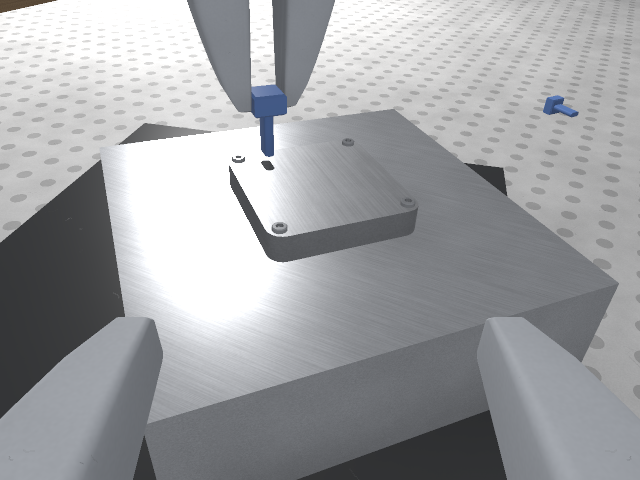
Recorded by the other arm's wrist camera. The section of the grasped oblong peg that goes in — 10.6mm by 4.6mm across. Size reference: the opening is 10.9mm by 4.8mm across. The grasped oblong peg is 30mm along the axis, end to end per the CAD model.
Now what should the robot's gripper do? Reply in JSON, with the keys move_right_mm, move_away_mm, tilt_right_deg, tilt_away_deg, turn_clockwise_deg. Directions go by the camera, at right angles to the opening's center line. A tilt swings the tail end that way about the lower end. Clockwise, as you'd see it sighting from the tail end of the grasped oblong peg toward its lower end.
{"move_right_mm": 0.0, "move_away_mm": -0.1, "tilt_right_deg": 0, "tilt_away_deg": 0, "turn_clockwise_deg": 0}
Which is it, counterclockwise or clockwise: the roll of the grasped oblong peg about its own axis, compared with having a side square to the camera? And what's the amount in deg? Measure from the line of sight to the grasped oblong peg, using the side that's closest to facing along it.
17 deg counterclockwise
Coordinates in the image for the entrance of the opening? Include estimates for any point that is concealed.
(267, 165)
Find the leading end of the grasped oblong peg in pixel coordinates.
(267, 151)
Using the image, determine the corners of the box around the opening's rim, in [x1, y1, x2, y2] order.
[261, 160, 274, 170]
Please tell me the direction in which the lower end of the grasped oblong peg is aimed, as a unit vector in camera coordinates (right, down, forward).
[-0.03, 0.81, 0.59]
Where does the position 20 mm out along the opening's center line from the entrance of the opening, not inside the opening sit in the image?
(266, 126)
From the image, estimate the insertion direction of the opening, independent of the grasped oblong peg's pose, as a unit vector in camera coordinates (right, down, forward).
[-0.03, 0.81, 0.59]
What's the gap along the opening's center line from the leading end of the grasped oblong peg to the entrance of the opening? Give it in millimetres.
7.2 mm
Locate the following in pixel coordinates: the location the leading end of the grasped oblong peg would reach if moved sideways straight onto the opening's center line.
(267, 151)
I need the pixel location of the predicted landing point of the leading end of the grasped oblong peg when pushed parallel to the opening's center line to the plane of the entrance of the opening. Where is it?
(267, 165)
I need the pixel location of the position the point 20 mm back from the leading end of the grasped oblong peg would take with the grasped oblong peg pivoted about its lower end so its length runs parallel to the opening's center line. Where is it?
(266, 112)
